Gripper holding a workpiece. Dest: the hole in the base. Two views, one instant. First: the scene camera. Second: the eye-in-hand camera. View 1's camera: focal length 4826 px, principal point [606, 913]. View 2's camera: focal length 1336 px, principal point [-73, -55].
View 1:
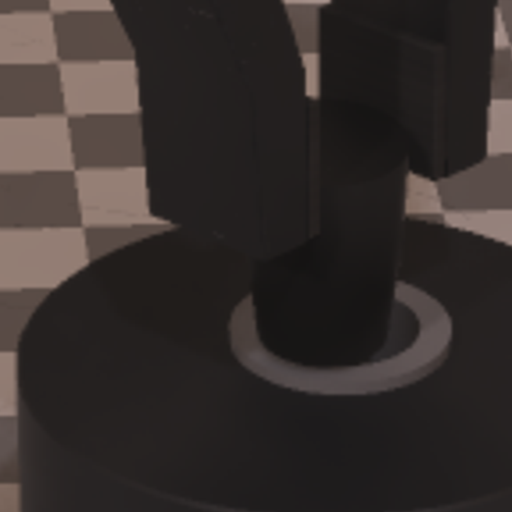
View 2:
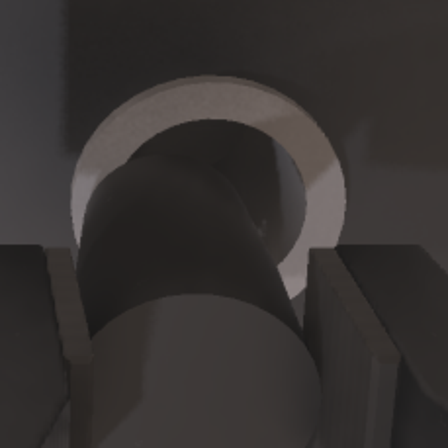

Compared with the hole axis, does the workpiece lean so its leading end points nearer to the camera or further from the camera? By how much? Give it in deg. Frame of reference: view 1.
further, 3°
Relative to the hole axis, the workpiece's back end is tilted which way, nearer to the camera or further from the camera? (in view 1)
nearer
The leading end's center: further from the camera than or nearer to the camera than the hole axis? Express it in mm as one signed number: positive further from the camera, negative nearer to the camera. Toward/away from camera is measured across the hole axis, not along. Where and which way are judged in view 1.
-5
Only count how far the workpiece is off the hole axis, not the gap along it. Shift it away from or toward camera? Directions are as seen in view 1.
Away
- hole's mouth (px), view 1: [340, 326]
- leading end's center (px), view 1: [322, 330]
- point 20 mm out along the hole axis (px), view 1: [342, 198]
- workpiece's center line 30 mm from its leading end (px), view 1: [325, 142]
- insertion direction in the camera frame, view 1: [-0.04, 0.80, 0.59]
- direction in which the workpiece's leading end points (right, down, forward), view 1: [-0.05, 0.77, 0.64]
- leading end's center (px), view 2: [164, 225]
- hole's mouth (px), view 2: [208, 208]
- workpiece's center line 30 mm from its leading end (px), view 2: [193, 399]
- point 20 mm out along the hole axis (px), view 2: [241, 304]
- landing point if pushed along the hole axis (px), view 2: [161, 217]
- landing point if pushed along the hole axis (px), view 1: [322, 342]
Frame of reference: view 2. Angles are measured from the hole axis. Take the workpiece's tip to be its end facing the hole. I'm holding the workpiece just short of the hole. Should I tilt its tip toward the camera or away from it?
Away from the camera.
